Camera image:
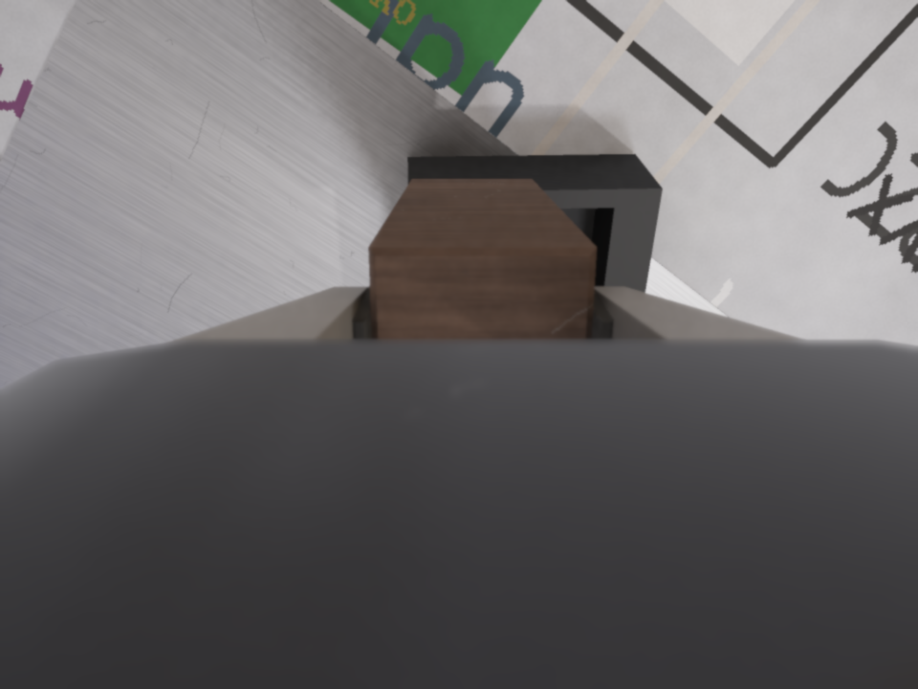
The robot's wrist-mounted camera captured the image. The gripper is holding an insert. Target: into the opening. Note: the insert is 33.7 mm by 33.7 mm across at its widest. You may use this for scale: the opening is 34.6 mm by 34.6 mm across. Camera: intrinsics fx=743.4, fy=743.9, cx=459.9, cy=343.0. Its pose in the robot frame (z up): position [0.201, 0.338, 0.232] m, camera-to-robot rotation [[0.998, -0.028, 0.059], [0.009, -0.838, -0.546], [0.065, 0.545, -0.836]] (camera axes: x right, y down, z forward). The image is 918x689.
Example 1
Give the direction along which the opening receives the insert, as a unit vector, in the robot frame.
[0.00, 0.00, -1.00]

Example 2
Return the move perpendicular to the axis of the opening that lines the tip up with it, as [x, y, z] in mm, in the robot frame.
[25.2, -11.0, 0.0]

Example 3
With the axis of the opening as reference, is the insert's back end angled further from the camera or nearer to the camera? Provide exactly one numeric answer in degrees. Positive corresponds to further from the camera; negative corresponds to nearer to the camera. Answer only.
-16

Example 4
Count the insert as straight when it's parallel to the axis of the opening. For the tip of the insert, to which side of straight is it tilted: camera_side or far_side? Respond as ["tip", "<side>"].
["tip", "far_side"]

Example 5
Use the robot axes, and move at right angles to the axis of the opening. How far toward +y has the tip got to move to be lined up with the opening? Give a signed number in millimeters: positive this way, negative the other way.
-11

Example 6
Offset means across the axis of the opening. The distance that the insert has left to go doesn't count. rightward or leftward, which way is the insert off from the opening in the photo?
leftward

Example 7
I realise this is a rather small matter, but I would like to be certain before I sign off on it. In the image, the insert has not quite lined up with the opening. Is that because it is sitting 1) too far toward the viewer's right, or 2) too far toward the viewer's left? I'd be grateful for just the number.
2

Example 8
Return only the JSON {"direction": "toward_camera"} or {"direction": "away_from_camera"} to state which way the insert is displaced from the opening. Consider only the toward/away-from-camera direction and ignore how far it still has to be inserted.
{"direction": "toward_camera"}

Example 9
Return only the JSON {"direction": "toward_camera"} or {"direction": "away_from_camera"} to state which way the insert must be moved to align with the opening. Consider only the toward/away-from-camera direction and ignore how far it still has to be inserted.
{"direction": "away_from_camera"}

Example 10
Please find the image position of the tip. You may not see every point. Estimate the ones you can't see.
(471, 237)

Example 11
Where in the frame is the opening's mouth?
(551, 261)

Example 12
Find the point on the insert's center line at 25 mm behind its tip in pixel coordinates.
(473, 254)

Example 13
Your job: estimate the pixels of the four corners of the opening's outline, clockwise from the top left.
(497, 209), (614, 207), (601, 309), (493, 312)

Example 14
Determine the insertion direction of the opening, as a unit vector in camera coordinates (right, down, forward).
[-0.07, -0.55, 0.84]

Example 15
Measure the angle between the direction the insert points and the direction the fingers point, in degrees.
0

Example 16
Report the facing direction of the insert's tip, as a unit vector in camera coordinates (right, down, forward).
[0.00, -0.31, 0.95]

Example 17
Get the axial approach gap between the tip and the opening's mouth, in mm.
5

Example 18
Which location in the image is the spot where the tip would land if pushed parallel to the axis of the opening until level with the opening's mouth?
(470, 230)

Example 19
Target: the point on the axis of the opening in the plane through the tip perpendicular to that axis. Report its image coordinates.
(554, 269)

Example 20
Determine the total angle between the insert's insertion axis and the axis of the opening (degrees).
16
